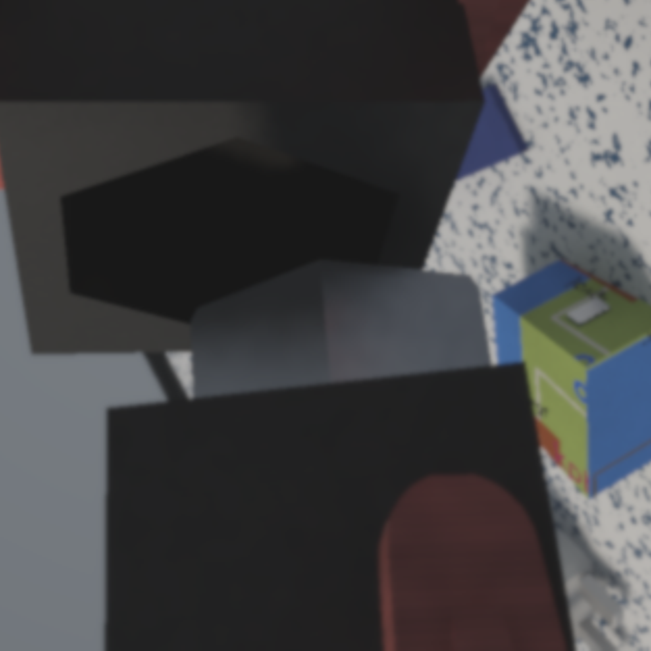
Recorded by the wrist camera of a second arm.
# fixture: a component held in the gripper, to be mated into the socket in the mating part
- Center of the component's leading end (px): [341, 320]
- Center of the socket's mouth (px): [226, 246]
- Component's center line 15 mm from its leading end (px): [356, 478]
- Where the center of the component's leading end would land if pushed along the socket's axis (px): [337, 283]

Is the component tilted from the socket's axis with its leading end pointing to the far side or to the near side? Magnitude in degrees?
6° to the near side

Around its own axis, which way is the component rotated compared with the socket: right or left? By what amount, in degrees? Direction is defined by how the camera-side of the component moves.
15° left

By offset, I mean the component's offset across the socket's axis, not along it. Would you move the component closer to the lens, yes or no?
Yes
